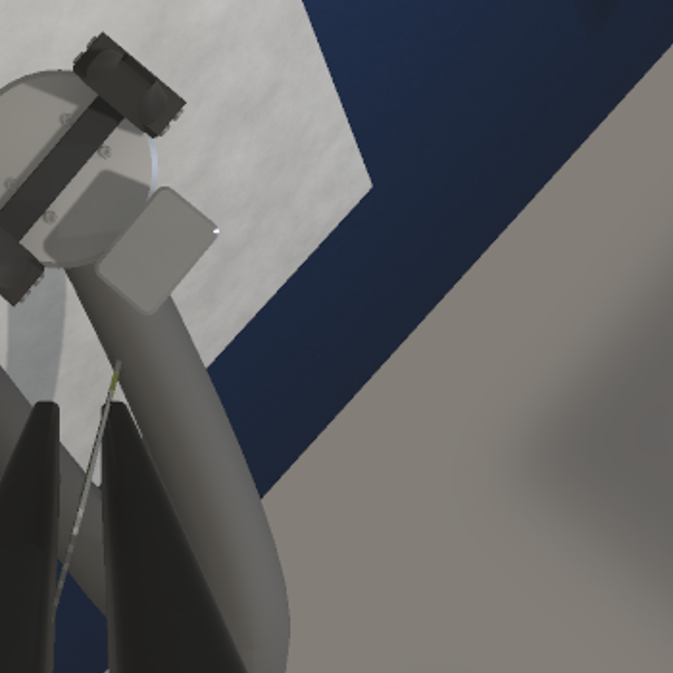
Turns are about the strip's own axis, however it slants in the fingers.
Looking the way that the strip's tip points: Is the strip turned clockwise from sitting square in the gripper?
yes

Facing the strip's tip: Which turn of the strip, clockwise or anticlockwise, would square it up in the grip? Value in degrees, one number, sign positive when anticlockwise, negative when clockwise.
-15

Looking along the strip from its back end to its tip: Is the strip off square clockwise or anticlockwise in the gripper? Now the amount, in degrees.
15° clockwise
